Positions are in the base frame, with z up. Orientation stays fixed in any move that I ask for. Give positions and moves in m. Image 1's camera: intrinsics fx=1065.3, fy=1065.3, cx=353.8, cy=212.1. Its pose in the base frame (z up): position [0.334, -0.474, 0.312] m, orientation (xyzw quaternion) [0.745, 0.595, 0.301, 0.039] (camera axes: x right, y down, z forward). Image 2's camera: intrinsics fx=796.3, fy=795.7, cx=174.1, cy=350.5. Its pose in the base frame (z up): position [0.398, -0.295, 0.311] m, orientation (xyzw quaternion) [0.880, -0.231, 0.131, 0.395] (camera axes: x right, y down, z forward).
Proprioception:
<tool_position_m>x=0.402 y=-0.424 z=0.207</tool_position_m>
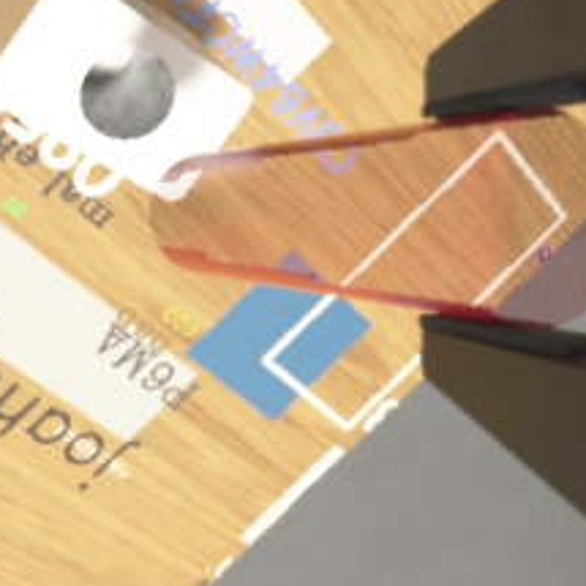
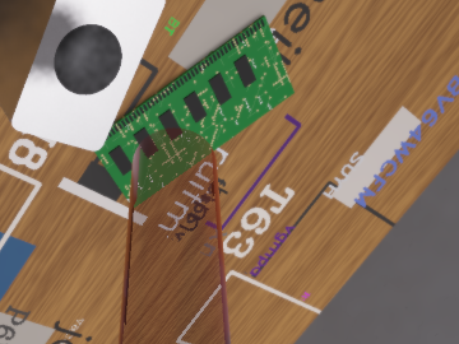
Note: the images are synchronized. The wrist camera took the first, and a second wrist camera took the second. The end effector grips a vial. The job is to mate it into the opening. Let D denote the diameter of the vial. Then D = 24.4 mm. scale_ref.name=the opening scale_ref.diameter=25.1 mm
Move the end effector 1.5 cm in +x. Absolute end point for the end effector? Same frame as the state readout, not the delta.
x=0.417 y=-0.424 z=0.207
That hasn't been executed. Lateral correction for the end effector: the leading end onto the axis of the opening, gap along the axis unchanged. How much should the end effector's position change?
x=0.001 y=0.001 z=0.000
